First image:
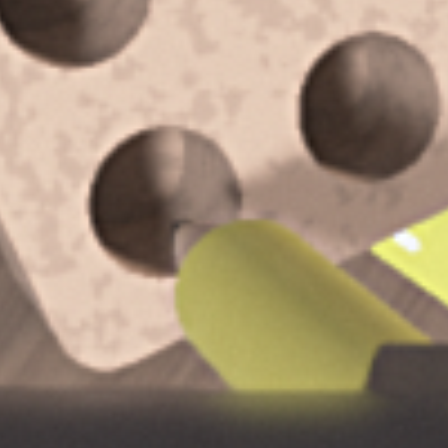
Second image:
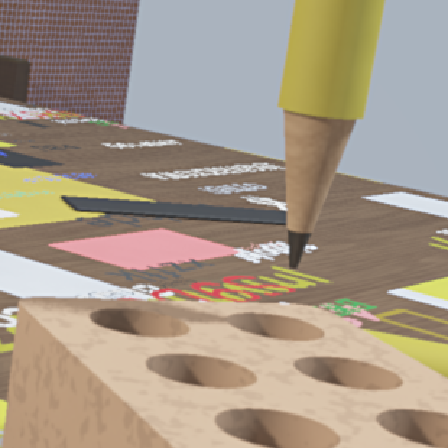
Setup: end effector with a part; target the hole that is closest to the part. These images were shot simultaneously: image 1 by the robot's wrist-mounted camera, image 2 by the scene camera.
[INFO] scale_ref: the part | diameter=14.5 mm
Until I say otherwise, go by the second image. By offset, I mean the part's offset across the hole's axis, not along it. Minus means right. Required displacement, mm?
1 mm
